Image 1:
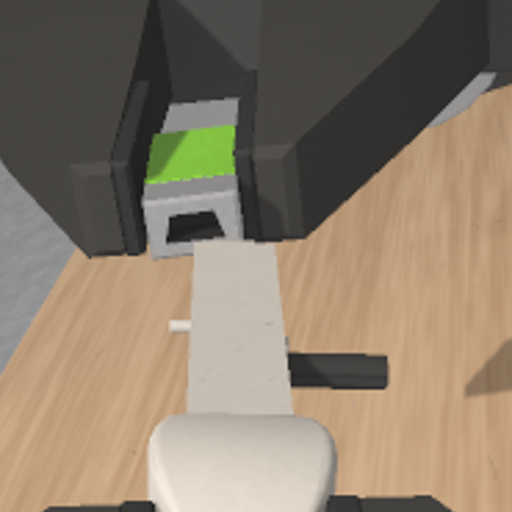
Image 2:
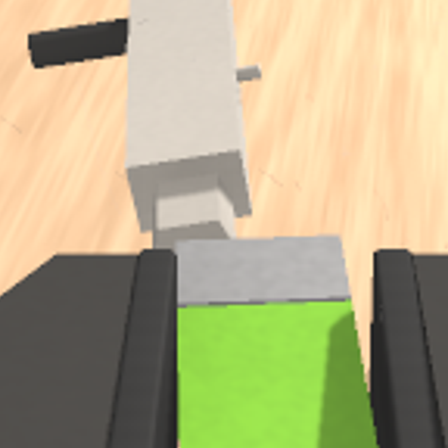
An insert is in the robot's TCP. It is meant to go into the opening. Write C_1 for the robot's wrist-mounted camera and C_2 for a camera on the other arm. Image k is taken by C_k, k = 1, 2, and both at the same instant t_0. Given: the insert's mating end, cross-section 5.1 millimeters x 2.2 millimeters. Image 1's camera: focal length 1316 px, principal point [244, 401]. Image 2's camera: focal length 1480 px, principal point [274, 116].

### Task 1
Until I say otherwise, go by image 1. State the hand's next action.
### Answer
Roll the insert 9 degrees anticlockwise, as seen from its tail end. Shift the insert 0.4 cm to the left and 0.1 cm nearer to the camera. Then guide it straight in.
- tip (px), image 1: [233, 250]
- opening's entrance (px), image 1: [193, 226]
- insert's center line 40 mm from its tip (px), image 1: [239, 465]
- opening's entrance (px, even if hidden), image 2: [257, 275]
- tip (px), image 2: [191, 238]
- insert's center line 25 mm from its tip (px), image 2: [183, 29]
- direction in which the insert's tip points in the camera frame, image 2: [0.07, 0.55, -0.84]
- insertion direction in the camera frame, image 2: [0.07, 0.55, -0.84]
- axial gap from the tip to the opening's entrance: 0.5 cm
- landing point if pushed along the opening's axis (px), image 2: [193, 292]
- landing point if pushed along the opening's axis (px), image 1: [232, 232]
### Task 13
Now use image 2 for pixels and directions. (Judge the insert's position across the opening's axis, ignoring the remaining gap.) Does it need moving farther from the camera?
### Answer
No.
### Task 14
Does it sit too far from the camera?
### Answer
Yes.
